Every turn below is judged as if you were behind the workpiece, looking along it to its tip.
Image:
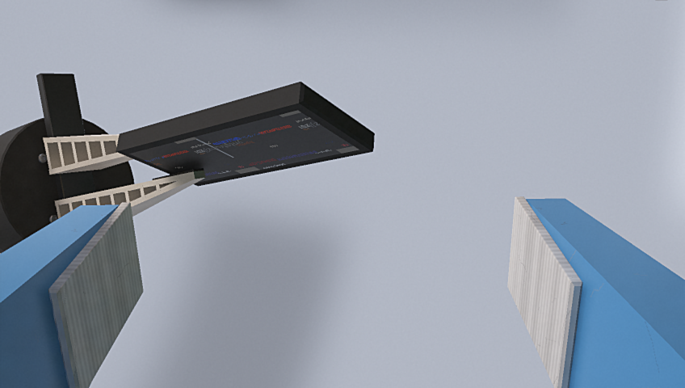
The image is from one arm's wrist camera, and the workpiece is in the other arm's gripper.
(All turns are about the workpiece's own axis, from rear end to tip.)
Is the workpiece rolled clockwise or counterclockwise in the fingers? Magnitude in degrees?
counterclockwise, 24 degrees
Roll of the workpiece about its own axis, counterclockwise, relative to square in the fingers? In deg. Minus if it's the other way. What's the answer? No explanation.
24
